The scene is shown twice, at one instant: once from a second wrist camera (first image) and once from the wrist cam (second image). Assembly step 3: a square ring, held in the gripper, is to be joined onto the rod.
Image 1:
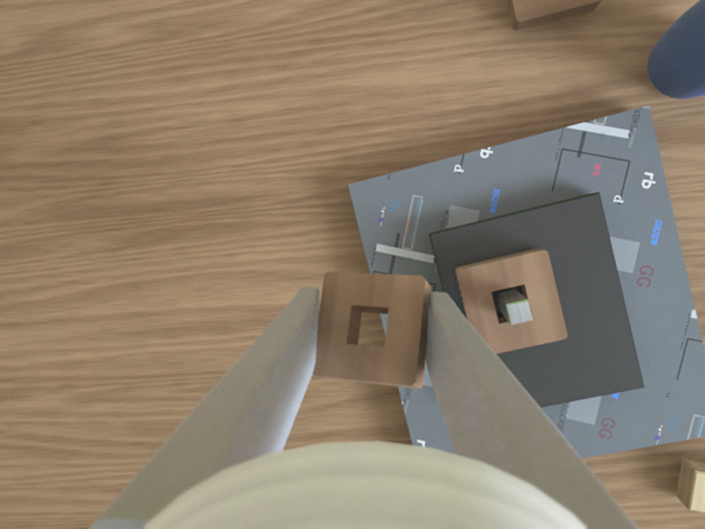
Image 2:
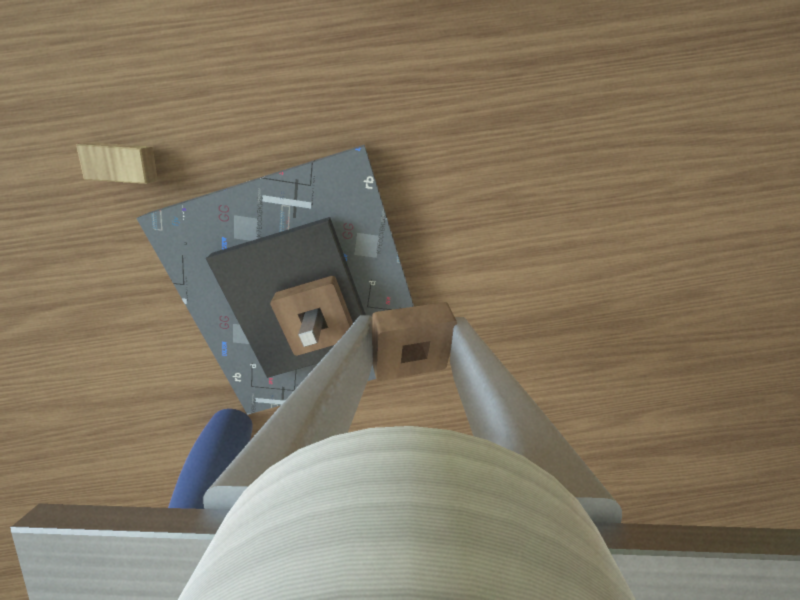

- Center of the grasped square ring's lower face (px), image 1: (377, 331)
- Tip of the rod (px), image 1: (519, 312)
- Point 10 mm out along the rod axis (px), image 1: (525, 318)
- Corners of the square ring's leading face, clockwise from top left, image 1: (336, 280), (432, 284), (422, 389), (323, 378)
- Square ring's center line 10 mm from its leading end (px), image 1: (368, 326)
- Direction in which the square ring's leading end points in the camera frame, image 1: [0.30, 0.28, 0.91]
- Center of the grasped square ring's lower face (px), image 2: (408, 332)
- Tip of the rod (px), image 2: (308, 339)
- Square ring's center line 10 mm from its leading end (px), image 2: (414, 351)
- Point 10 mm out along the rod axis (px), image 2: (304, 351)
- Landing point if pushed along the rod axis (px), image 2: (406, 322)
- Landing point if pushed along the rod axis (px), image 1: (379, 326)
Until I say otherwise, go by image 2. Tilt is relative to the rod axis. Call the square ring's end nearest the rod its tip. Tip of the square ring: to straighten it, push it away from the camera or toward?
Away
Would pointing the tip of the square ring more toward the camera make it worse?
Yes
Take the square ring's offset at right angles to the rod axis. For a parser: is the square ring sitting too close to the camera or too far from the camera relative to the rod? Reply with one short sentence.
It is too close to the camera.
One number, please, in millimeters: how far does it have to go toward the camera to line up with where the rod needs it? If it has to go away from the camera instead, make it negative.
-11 mm
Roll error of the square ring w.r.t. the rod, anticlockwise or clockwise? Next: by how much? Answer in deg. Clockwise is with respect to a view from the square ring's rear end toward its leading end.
Clockwise, 17 degrees
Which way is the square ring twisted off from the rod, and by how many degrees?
Clockwise, 17°
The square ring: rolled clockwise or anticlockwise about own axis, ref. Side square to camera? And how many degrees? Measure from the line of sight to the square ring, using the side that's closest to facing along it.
Clockwise, 17 degrees
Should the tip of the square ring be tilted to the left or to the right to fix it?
The tip should be tilted to the right.
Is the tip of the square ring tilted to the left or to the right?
The tip is tilted to the left.
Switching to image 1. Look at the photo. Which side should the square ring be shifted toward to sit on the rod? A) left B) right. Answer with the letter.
B
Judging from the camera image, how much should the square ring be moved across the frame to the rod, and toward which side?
43 mm toward the right
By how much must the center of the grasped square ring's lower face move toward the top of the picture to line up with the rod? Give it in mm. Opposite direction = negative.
+5
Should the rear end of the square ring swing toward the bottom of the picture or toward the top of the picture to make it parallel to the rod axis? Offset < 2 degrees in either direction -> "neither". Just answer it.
Down
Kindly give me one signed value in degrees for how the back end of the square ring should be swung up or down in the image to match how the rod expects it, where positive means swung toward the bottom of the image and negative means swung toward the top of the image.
+20°
